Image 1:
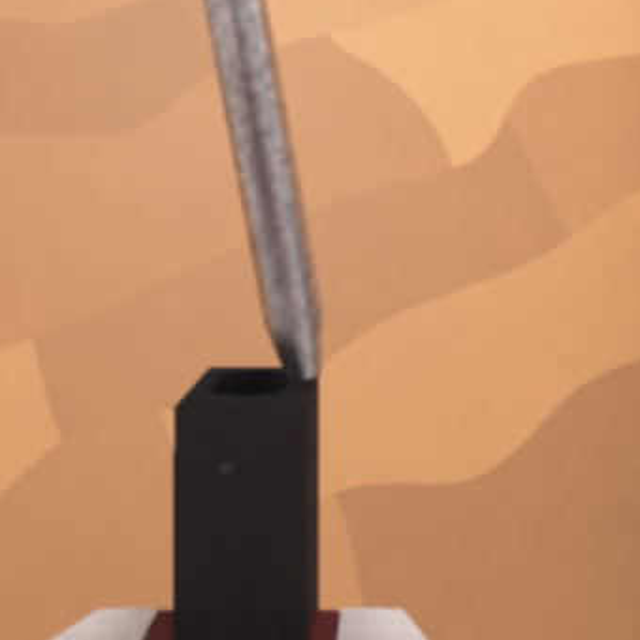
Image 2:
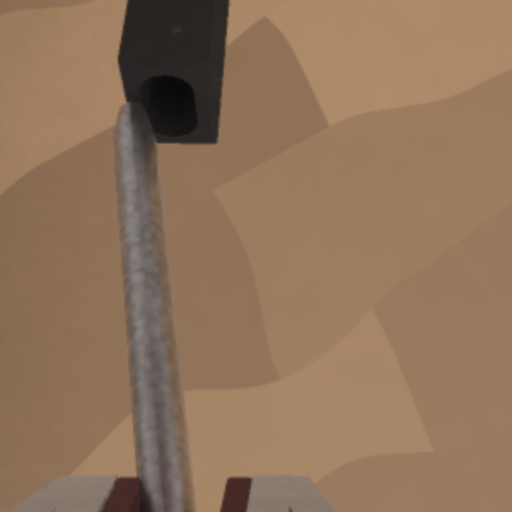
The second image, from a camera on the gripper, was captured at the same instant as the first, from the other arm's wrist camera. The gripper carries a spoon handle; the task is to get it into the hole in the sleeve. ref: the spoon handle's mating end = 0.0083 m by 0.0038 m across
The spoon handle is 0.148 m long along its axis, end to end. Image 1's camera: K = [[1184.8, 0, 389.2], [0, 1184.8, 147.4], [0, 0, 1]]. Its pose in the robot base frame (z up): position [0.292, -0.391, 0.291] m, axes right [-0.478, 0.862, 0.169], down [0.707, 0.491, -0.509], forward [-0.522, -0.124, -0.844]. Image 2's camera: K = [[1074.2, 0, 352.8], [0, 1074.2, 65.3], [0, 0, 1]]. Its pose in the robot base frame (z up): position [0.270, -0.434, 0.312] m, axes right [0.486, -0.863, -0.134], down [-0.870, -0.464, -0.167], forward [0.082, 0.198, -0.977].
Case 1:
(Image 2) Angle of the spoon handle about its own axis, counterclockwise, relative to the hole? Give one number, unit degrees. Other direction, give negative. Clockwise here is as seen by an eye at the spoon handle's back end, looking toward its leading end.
0
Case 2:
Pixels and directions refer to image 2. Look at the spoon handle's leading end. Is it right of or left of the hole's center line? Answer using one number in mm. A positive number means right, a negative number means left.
-3
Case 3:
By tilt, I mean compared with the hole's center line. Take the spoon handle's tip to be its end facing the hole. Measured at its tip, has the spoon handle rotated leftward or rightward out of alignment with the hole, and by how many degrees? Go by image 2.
Leftward, 11°
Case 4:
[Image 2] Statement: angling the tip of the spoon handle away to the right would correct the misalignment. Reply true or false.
true
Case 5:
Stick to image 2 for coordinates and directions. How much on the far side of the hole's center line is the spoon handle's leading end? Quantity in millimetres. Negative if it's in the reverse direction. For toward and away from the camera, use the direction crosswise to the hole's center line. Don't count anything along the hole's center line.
2
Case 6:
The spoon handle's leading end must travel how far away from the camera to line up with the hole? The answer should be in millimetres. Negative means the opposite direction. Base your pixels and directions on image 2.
-2
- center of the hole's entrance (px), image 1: (252, 382)
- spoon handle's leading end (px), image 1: (305, 373)
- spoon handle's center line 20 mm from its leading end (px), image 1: (251, 84)
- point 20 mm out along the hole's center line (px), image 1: (252, 83)
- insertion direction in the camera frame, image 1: [0.00, 1.00, -0.01]
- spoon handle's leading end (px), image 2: (133, 118)
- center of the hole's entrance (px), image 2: (169, 107)
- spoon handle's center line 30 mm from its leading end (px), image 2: (160, 421)
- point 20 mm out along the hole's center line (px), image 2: (145, 298)
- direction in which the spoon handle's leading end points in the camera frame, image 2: [-0.20, -0.75, 0.63]
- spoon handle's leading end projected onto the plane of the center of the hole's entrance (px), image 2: (133, 114)
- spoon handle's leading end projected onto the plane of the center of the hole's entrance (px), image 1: (305, 378)
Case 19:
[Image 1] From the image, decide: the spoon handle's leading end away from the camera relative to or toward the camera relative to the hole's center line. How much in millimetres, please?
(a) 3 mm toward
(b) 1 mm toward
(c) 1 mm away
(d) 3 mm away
c
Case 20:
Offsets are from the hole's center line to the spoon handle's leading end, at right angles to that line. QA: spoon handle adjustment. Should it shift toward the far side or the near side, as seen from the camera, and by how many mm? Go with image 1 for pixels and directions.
Near side, 1 mm
